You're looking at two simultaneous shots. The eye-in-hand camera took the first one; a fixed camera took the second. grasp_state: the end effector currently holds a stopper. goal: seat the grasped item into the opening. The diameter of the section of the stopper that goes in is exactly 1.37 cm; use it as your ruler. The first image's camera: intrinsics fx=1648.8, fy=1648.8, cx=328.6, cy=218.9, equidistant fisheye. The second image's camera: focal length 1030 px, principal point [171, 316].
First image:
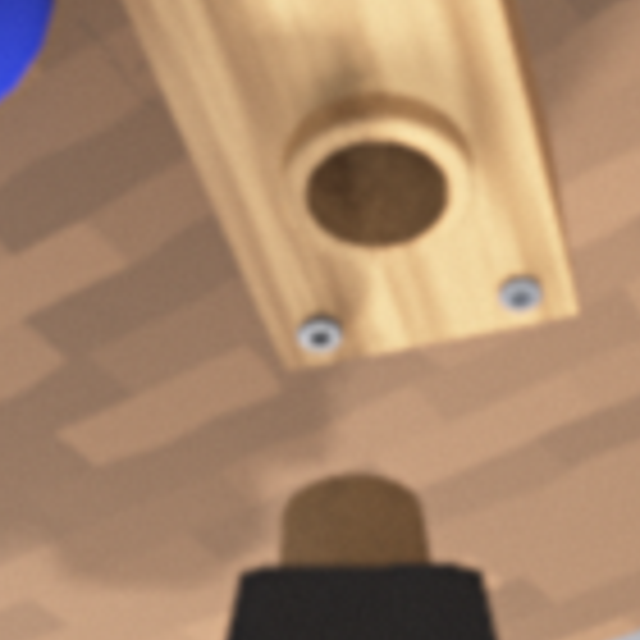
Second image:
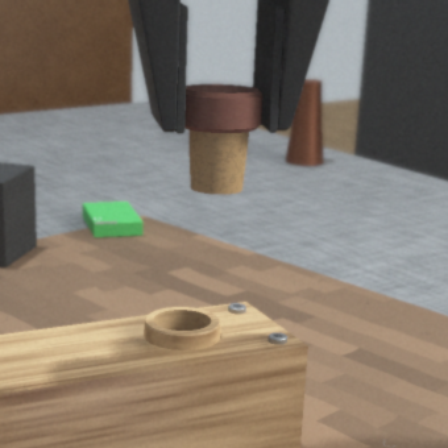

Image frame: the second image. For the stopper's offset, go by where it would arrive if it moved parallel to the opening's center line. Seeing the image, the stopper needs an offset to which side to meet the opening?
The left
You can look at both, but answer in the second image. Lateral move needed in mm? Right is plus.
-7.1 mm
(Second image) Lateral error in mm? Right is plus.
7.1 mm
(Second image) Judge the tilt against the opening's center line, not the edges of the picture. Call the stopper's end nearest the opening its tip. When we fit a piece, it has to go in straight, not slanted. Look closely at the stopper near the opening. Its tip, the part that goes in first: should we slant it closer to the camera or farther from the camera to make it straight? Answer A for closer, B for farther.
B
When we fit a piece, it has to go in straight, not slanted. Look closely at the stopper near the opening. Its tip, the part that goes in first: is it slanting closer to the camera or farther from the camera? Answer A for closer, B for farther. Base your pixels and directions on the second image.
A
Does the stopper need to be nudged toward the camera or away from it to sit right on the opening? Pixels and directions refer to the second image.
Away from it
